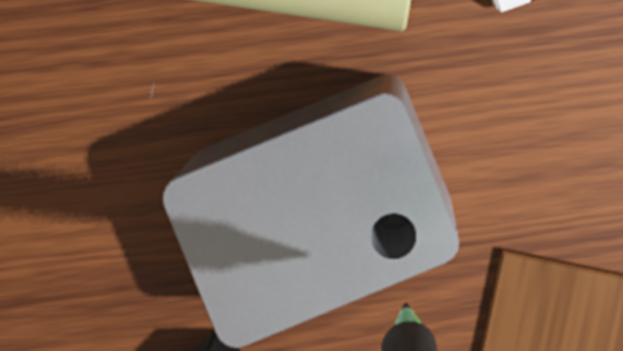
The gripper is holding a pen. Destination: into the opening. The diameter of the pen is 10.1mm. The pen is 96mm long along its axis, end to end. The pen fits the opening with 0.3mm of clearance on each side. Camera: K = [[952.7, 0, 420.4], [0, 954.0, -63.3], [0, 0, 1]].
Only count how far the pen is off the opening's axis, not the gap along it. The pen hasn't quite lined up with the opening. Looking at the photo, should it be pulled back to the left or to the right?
It should be pulled back to the left.
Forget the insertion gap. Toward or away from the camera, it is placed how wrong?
Too far away from the camera
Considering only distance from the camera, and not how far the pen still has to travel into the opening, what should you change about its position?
Move it closer to the camera
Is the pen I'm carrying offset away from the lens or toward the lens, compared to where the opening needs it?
It's offset away from the lens.
